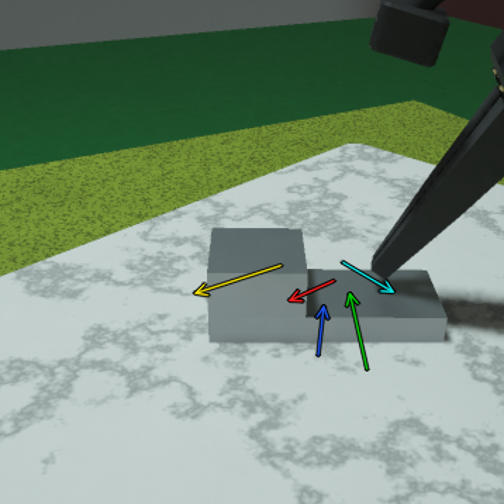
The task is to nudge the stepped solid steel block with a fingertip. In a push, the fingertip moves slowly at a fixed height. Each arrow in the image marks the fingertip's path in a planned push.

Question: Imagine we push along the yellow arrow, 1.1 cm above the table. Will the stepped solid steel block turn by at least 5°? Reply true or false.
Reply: true
